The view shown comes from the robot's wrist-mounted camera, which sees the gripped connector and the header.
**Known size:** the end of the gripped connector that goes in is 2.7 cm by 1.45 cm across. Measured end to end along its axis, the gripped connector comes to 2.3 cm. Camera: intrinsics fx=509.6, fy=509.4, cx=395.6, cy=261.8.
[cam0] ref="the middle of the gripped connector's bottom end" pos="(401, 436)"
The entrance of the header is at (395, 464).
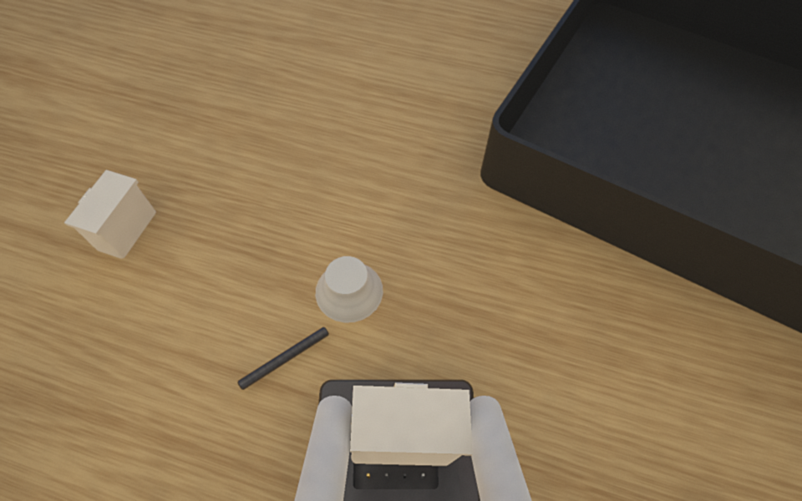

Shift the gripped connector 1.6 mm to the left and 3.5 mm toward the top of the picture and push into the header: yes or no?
No. That move goes the wrong way. Tilt the gripped connector's back end 6° to the left, pivoting on its bottom. Shift the gripped connector 1.6 mm to the left and 3.5 mm toward the bottom of the picture. Then guide it straight in.
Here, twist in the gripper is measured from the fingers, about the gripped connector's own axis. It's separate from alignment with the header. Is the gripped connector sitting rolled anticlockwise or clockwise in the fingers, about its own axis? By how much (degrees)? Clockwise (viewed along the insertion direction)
Clockwise, 1°
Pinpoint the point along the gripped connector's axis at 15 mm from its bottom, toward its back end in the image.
(407, 425)
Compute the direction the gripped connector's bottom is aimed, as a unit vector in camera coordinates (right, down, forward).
[-0.10, 0.48, 0.87]
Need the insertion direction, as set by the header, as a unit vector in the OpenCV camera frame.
[0.00, 0.48, 0.88]
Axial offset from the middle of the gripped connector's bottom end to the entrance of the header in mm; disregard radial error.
Can't tell exactly when looking along the axis: roughly 16 to 35 mm. A look from the side would help.
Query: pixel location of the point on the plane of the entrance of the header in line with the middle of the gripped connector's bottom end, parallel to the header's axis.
(400, 452)
